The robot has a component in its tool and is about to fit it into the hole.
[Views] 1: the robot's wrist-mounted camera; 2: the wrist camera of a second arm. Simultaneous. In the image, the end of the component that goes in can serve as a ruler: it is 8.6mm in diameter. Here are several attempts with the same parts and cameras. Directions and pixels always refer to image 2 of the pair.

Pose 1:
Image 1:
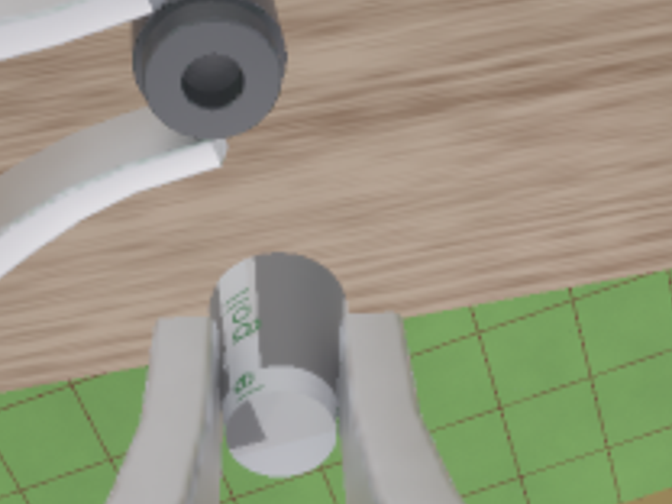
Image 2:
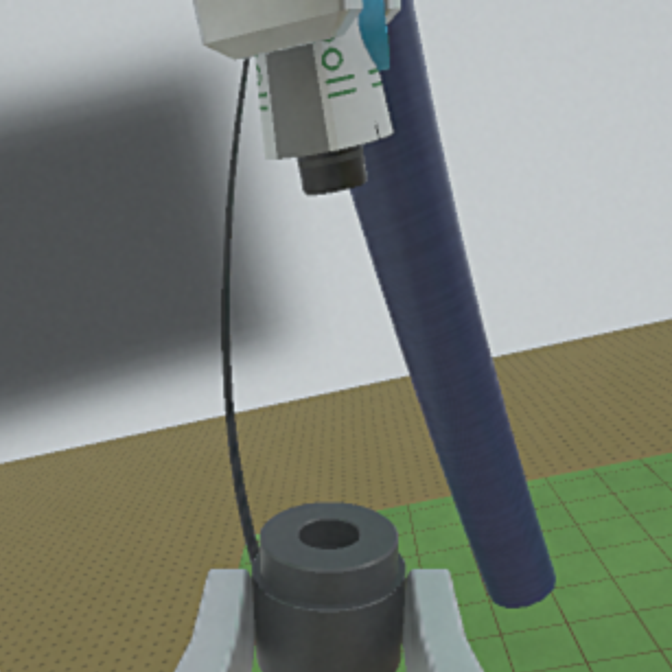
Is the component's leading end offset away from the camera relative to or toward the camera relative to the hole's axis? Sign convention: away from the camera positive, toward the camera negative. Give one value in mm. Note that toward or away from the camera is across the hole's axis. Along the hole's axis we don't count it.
4.1
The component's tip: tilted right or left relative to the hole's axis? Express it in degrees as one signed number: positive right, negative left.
10.5
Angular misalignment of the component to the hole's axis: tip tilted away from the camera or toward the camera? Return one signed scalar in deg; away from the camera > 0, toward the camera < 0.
3.3
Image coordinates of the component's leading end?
(335, 187)
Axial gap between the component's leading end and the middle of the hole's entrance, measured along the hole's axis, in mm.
50.1 mm

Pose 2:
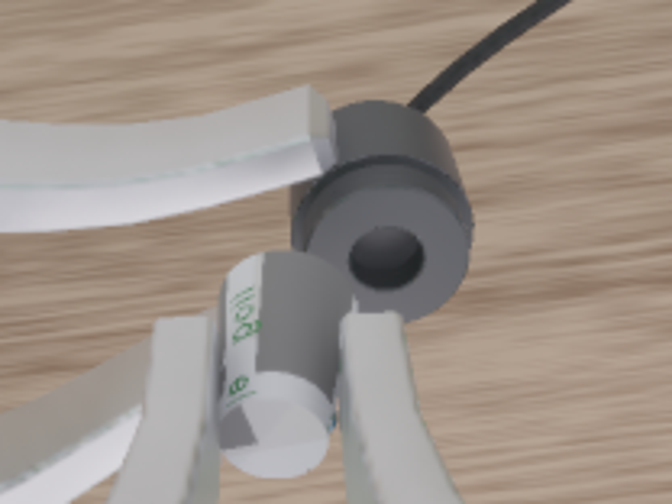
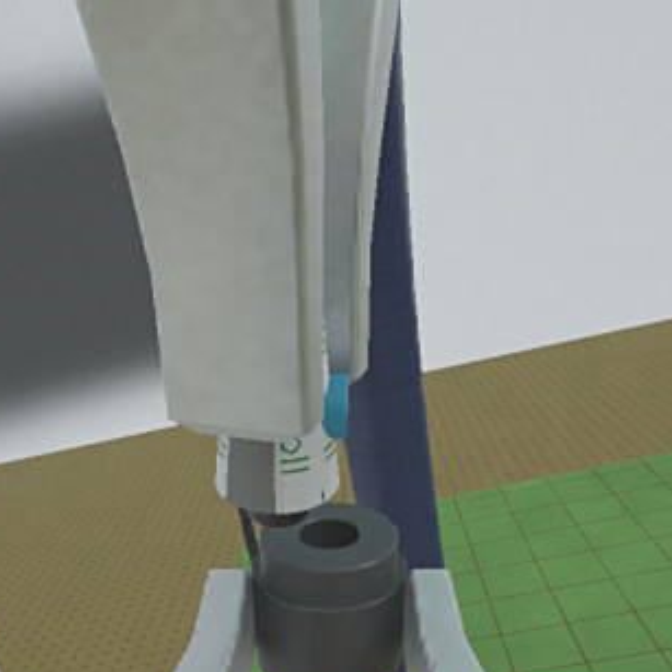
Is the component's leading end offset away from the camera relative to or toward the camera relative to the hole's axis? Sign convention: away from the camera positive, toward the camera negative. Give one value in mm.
-11.3
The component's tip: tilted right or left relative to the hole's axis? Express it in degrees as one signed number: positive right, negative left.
-1.2
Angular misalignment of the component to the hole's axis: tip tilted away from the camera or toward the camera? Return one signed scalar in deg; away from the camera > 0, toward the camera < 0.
5.8
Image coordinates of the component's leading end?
(278, 511)
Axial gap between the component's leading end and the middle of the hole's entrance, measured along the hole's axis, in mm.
10.0 mm
